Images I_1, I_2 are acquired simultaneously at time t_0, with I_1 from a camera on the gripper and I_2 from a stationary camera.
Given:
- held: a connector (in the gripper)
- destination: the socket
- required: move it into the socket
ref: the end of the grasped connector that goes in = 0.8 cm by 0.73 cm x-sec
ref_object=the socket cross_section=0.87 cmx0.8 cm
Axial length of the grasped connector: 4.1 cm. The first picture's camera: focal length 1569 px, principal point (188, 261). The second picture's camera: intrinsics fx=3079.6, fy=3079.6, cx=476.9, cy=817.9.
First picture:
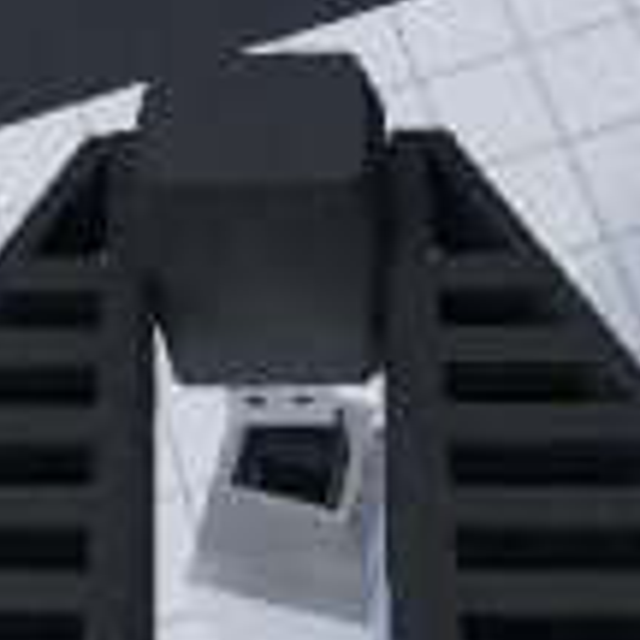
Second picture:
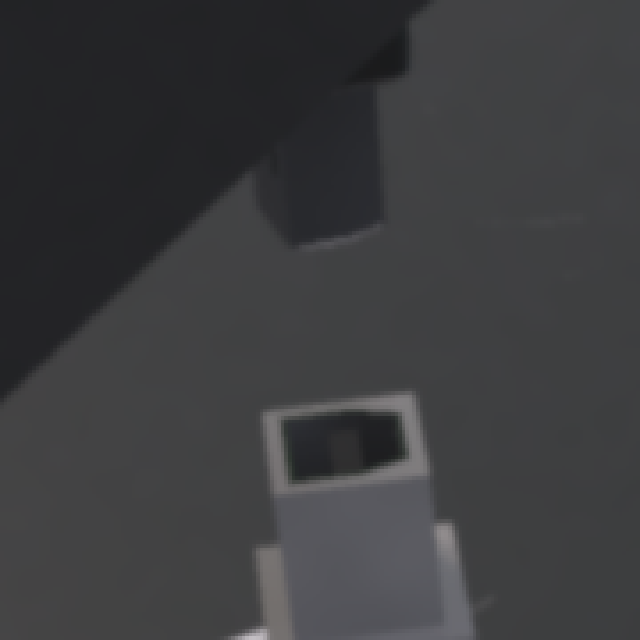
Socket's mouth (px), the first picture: (295, 449)
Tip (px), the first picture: (282, 381)
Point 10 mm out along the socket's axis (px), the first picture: (294, 416)
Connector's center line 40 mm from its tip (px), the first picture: (255, 127)
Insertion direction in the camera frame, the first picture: [0.07, 0.38, 0.92]
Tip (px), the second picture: (323, 220)
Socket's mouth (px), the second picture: (344, 443)
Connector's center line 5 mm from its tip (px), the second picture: (317, 154)
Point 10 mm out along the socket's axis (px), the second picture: (329, 322)
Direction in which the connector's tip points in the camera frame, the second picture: [0.04, 0.81, 0.58]
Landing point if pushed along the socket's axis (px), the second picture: (349, 435)
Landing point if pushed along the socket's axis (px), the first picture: (284, 442)

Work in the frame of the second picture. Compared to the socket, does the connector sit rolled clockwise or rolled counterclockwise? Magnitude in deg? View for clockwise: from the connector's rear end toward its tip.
Counterclockwise, 14.3°

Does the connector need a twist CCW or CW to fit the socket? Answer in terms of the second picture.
It needs a 14.3° twist CW.

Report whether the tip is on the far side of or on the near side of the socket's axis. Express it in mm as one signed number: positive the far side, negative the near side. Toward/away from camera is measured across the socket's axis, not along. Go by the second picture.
1.1

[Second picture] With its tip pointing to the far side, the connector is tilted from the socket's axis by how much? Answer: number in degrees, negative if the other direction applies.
-2.0
